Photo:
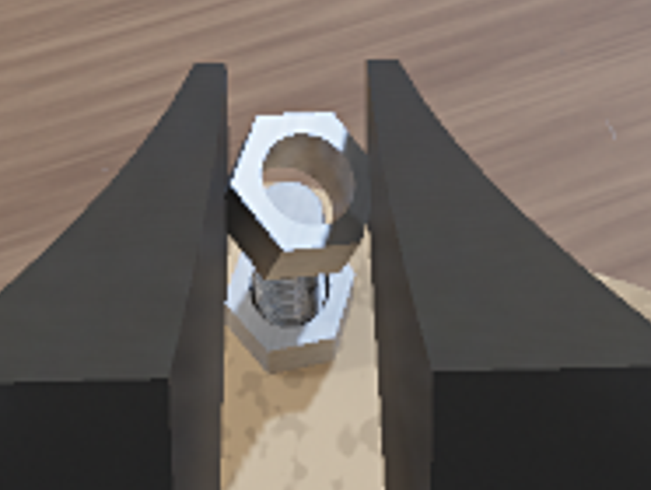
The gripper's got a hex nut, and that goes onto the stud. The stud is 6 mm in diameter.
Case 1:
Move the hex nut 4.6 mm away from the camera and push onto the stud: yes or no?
No. Swing the hex nut's upper end 16.7° left, pivoting on its bottom. Then make that move, and slide it straight on.
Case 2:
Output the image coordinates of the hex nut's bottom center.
(287, 211)
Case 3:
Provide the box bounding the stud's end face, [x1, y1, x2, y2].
[250, 180, 324, 251]
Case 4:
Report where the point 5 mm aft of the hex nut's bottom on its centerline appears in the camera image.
(307, 179)
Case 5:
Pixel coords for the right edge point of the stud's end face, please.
(325, 213)
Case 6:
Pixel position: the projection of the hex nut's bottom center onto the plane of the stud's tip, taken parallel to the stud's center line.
(289, 273)
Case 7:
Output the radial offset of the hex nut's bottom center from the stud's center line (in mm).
4.6
